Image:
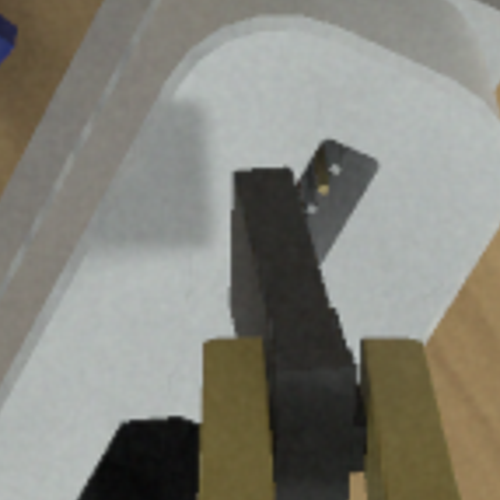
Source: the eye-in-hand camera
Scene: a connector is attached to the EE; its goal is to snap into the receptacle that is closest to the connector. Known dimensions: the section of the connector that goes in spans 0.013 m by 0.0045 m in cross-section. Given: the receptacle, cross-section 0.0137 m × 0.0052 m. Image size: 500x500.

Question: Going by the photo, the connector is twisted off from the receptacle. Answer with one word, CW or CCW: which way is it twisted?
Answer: CCW
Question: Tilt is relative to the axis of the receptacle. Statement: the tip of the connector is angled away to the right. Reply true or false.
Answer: false
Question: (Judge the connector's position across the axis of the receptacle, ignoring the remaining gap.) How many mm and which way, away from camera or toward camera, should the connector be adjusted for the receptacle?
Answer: 4 mm away from the camera.
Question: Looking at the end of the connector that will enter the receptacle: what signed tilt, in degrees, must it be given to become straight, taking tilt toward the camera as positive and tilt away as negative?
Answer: -6°
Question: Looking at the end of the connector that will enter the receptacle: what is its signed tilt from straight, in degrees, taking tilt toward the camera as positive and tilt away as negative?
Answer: 6°
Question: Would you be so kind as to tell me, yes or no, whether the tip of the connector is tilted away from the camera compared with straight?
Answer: No
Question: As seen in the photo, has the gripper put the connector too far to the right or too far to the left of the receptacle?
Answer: It has put it too far to the left.
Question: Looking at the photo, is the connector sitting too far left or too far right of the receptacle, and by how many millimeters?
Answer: Too far left, 4 mm
